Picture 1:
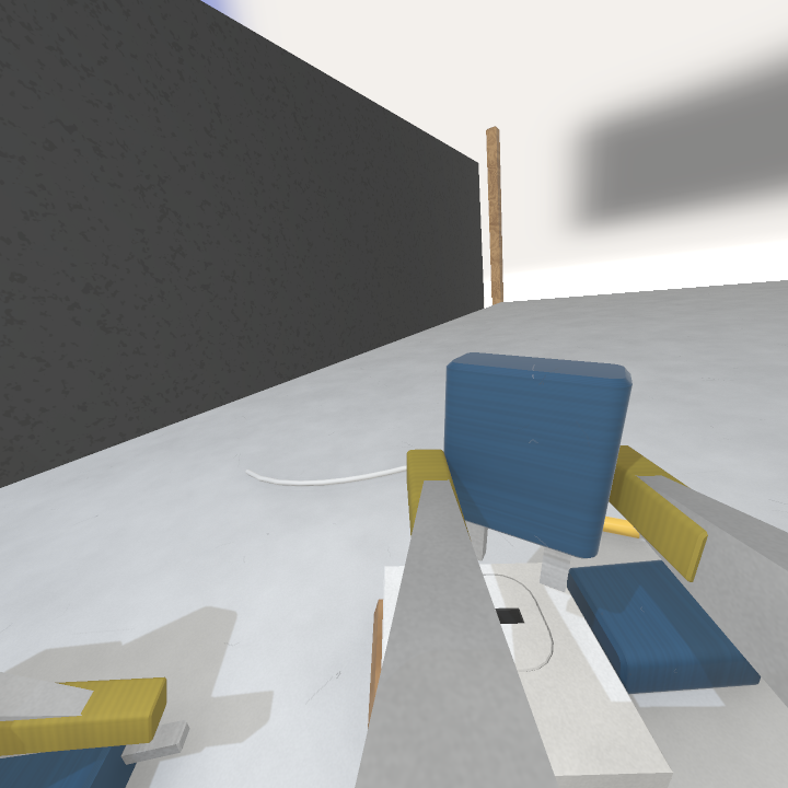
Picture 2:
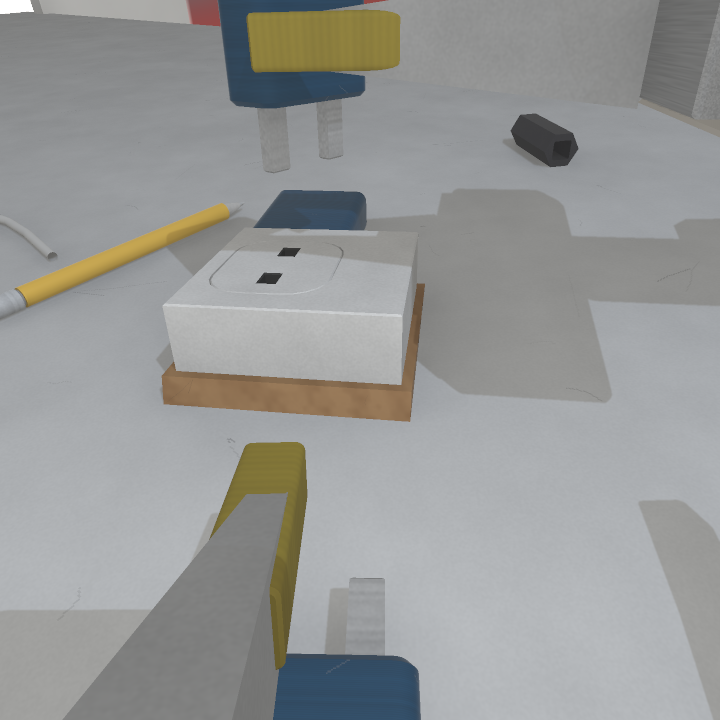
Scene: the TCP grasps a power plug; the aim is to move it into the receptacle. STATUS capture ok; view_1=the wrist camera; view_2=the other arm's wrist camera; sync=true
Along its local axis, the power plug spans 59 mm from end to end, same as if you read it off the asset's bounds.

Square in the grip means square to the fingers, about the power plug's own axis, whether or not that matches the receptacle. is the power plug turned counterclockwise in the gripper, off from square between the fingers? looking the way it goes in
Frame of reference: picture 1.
no
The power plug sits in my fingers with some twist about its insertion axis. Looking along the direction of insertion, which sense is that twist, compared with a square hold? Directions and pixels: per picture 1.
Clockwise
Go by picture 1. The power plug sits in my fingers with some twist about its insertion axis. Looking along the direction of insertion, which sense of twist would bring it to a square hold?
Counterclockwise
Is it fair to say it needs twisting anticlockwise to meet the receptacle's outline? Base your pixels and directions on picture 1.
Yes
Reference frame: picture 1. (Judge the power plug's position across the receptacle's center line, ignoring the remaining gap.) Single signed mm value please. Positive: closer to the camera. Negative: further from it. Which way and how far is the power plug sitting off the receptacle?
5.9
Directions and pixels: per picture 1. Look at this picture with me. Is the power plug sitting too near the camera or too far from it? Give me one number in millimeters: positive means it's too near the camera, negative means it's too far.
+5.9 mm
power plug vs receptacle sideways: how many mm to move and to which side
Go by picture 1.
8.7 mm, left
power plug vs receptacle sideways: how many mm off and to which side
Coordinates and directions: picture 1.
8.7 mm, right
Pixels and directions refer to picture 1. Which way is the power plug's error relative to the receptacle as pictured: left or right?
Right
